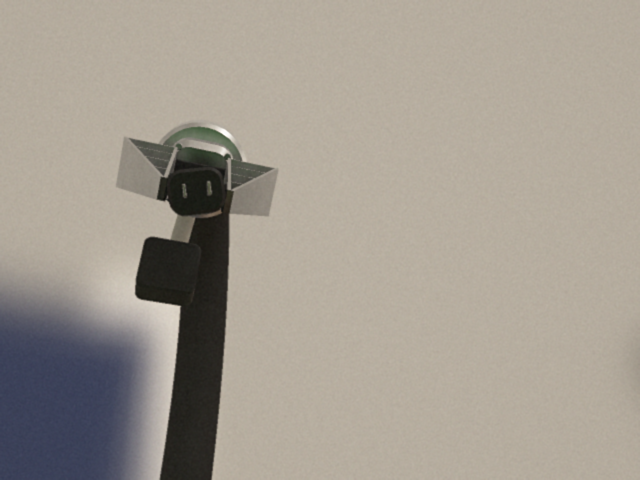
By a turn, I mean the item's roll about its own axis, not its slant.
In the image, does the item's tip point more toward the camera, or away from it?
Toward

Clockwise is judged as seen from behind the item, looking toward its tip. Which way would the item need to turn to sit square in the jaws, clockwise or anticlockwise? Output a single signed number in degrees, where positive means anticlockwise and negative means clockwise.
+18

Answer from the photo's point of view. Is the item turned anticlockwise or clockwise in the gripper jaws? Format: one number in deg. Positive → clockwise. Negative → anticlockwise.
-18
